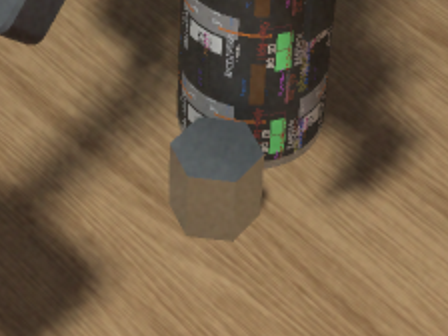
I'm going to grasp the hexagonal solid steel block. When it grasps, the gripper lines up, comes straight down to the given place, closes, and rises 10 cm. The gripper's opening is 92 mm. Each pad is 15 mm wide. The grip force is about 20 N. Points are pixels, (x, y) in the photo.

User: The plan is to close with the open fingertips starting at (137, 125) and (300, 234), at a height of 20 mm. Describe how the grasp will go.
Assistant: It's held firmly, and lifts cleanly.
